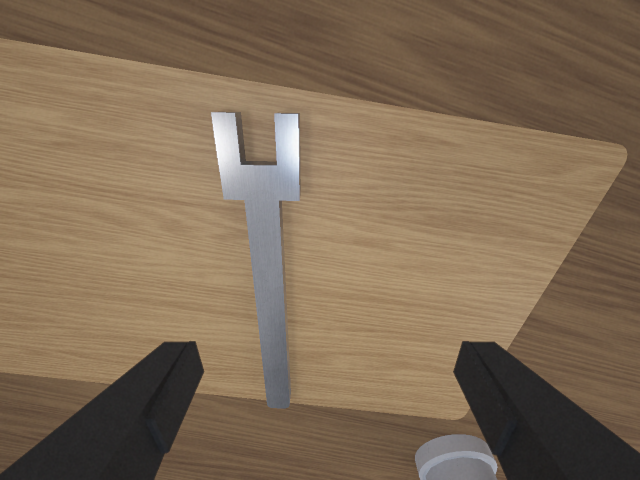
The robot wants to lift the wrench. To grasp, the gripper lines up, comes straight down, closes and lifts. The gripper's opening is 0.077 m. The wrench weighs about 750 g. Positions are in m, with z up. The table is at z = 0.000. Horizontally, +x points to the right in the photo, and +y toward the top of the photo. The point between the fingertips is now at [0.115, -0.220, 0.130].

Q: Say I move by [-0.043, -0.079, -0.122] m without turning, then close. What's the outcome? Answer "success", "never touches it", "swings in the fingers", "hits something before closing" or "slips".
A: success

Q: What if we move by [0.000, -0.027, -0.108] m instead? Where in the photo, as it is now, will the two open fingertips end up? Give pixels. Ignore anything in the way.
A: [269, 255] and [380, 255]

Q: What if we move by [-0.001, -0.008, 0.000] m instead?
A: [202, 374] and [447, 375]
